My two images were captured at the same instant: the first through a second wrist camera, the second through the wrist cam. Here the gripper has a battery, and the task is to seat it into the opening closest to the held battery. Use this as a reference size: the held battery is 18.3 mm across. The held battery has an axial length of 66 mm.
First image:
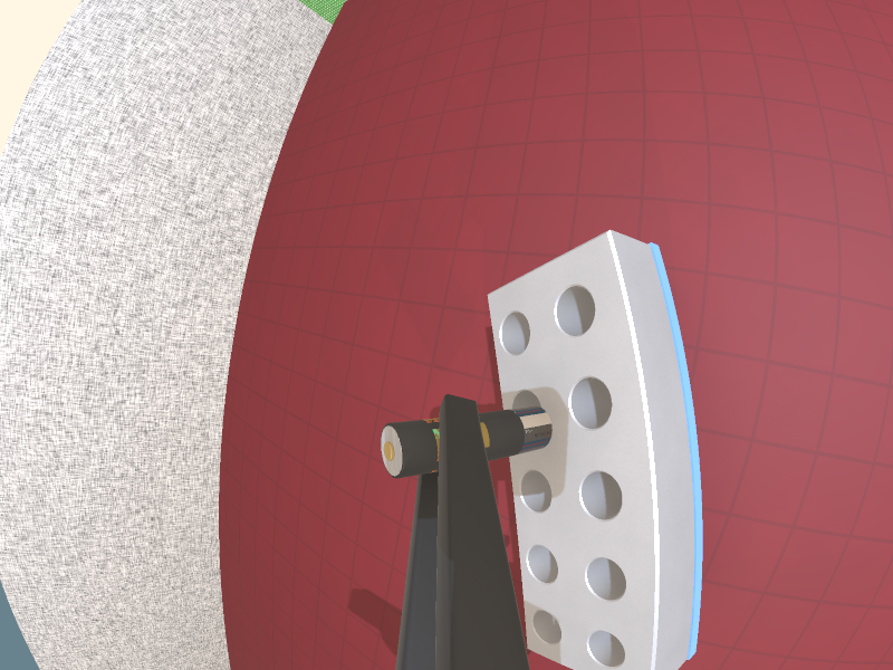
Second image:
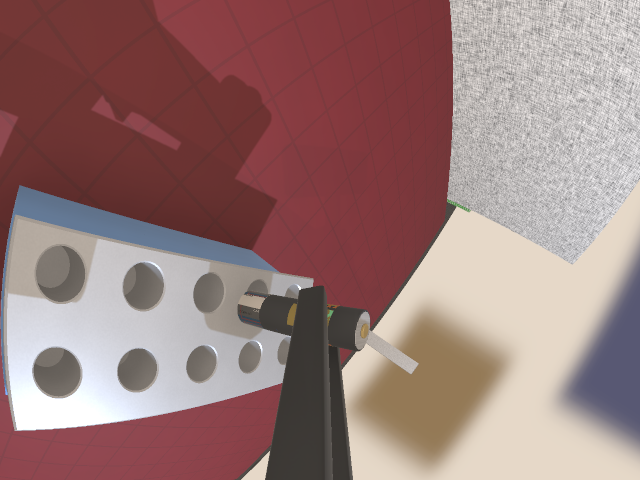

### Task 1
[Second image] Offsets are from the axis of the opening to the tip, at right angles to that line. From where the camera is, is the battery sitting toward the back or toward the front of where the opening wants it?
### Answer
front
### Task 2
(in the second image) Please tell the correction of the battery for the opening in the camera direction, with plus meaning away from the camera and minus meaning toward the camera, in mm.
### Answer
+6 mm
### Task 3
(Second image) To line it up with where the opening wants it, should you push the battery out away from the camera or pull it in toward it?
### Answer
Push out
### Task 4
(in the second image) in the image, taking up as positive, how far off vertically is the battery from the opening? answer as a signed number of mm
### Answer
-7 mm
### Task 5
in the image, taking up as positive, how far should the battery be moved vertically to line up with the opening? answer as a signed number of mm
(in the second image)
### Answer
+7 mm
